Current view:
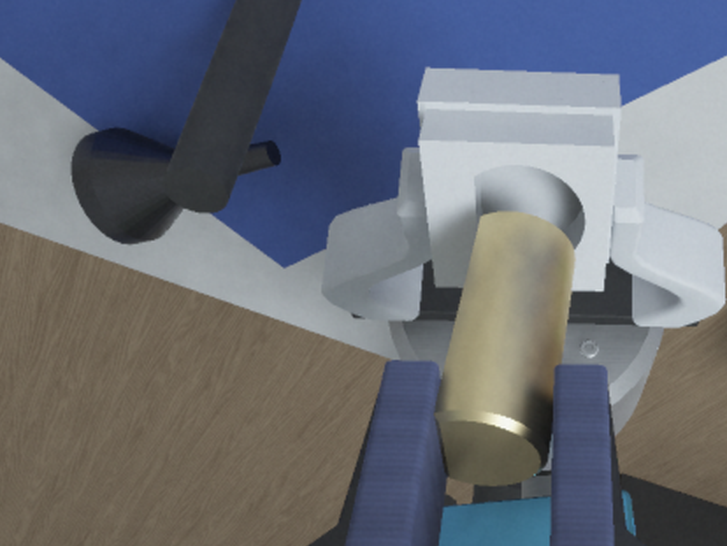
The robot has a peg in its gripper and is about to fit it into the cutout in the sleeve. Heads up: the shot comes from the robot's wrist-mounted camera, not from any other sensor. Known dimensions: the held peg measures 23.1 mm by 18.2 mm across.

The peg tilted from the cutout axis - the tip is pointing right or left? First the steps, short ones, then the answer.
Tip at [517, 250]
30 mm back along its center line: [493, 373]
If it were straight, that would be at [509, 361]
The difference has a component of 15.4 px left
At about 5.8 px/mm, that's 15.4 / 5.8 = 2.7 mm
Its rear end leans asin(2.7 / 30) = 5° that way, so its tip points right
Final answer: right
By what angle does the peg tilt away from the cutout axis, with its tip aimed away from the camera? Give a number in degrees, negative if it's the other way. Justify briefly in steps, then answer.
If it were straight, the peg would be seen about 40° from end-on
It's seen about 47° from end-on
Its rear end leans 47 - 40 = 7° away from the camera, so its tip points towards the camera
Final answer: -7
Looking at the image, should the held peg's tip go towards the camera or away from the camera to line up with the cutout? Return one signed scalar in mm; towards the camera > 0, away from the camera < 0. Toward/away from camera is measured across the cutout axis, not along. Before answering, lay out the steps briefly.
Tip at [517, 250], cutout at [518, 221]
Gap along the axis ≈ 4.0 mm
Pushed straight in, it lands at [518, 237]
Its miss has a component of 15.8 px away from the camera
Scale that way ≈ 3.99 px/mm
Offset = 15.8 / 3.99 = 4.0 mm
Final answer: +4.0
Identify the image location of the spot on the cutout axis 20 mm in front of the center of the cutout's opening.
[513, 290]
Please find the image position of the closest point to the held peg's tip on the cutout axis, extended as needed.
[517, 234]
